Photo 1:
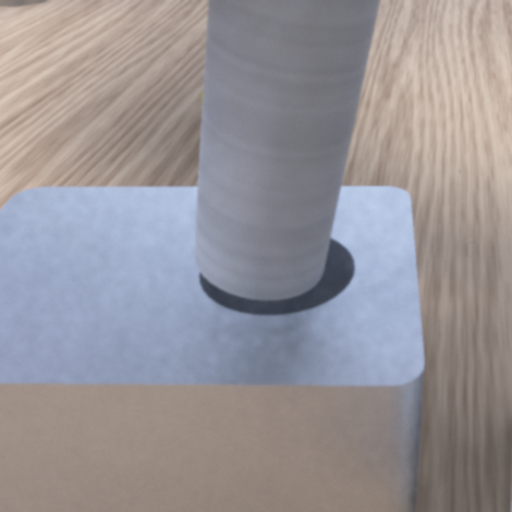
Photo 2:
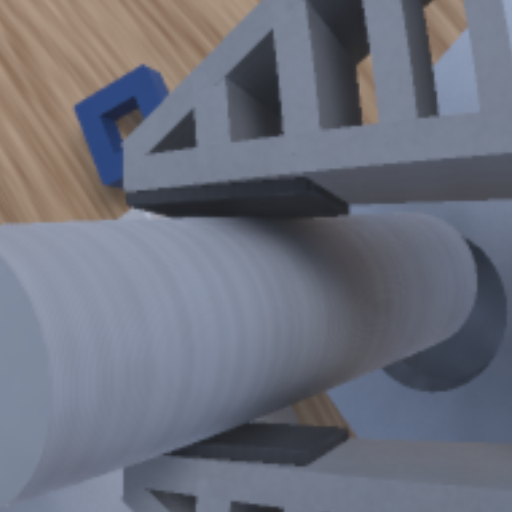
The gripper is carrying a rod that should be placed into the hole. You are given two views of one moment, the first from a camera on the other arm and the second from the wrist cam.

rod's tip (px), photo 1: (260, 257)
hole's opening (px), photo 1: (277, 268)
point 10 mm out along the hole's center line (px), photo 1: (272, 215)
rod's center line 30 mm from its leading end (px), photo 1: (284, 74)
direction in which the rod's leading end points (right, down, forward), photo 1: [-0.19, 0.75, 0.63]
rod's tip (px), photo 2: (418, 279)
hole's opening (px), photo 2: (432, 310)
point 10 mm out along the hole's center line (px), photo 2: (425, 312)
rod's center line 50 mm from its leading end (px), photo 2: (268, 311)
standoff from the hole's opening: 5.3 mm
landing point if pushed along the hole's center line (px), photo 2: (422, 280)
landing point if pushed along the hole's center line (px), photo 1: (263, 284)
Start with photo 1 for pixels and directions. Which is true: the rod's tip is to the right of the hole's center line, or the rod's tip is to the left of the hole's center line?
left
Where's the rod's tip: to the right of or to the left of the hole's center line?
left
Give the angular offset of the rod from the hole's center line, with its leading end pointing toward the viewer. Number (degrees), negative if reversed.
-6
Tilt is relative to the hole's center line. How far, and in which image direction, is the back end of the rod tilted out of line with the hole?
11° to the right
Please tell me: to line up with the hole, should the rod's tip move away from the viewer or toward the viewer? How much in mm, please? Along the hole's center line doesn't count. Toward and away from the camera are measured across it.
away, 4.4 mm
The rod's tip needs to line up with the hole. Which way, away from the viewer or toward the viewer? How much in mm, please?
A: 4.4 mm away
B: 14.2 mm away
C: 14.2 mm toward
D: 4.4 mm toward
A
